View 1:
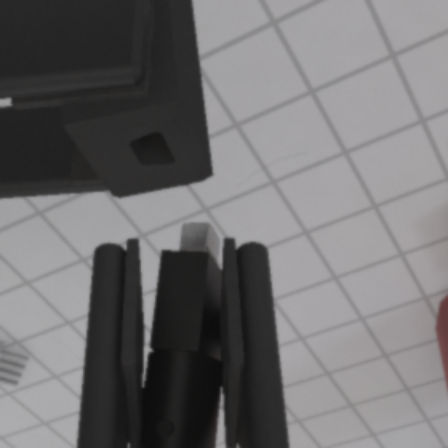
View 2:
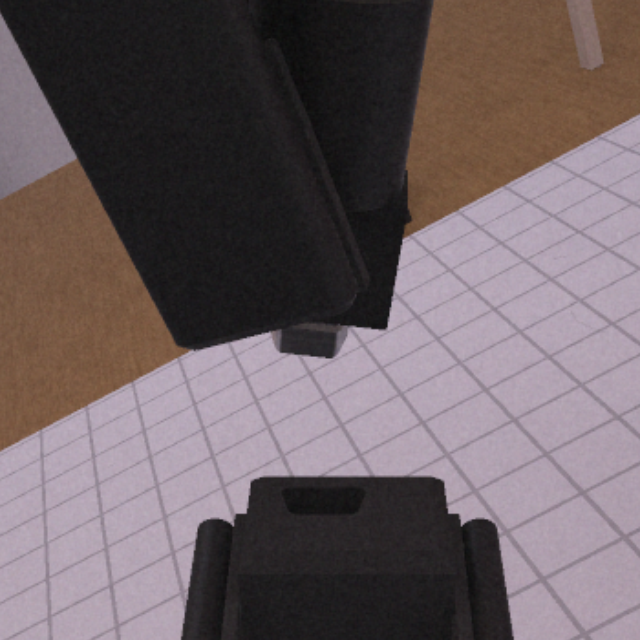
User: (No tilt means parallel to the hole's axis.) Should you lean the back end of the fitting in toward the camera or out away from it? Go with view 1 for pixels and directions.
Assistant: toward
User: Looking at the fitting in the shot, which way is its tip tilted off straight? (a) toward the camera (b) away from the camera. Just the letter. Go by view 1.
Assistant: a
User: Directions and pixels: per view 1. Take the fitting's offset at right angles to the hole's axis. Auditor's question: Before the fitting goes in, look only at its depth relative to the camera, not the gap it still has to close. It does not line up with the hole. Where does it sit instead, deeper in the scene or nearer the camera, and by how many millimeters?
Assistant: Nearer the camera, 3 mm
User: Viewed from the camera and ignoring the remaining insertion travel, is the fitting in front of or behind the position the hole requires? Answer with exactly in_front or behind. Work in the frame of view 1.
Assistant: in_front
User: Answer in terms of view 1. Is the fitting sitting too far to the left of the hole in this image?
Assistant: No
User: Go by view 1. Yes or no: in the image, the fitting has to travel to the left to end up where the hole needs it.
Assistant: Yes
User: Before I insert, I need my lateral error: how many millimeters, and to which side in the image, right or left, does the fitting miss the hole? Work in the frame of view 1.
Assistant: 6 mm, right
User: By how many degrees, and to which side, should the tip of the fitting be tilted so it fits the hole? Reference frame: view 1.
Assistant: 12.1° to the left
